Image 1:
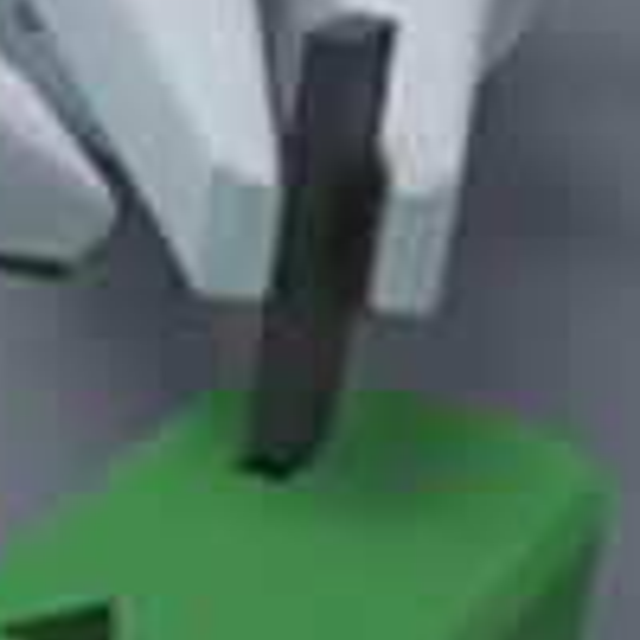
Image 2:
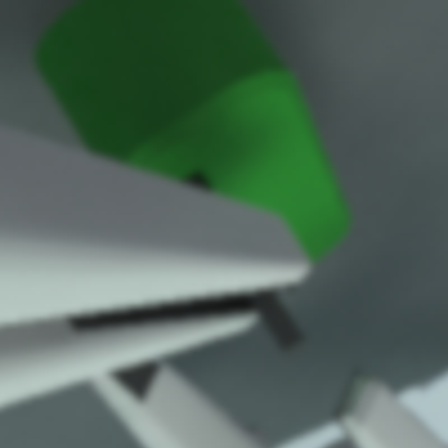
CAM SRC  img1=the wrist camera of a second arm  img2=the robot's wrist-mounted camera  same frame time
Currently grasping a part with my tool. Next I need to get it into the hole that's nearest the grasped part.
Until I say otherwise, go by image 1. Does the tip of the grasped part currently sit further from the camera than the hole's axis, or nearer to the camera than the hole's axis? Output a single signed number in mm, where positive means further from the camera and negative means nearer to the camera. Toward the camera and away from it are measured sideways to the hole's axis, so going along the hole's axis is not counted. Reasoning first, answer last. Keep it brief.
Image 1: tip at [289, 441], hole at [280, 455]
Image 2: tip at [193, 185], hole at [195, 185]
Let g be the gap along the axis, d the offset away from image 1's camera, and s the offset to the right in image 1
s ≈ 0.5 mm
In image 1 it looks 1.1 mm out along the axis: 0.91 g + 0.42 d = 1.1
In image 2 it looks -0.2 mm out along the axis: 0.93 g - 0.35 d - 0.15 s = -0.2
Solving: g = 0.5 mm, d = 1.6 mm
Answer: 1.6
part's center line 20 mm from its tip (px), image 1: [330, 177]
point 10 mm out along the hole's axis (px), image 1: [298, 328]
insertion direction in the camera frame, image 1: [-0.03, 0.87, 0.48]
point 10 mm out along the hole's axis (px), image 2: [228, 237]
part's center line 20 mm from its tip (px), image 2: [260, 291]
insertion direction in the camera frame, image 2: [-0.54, -0.81, 0.26]
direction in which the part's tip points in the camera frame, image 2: [-0.52, -0.80, 0.29]
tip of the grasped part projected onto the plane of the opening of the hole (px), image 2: [191, 183]
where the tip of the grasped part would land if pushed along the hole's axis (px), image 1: [288, 447]
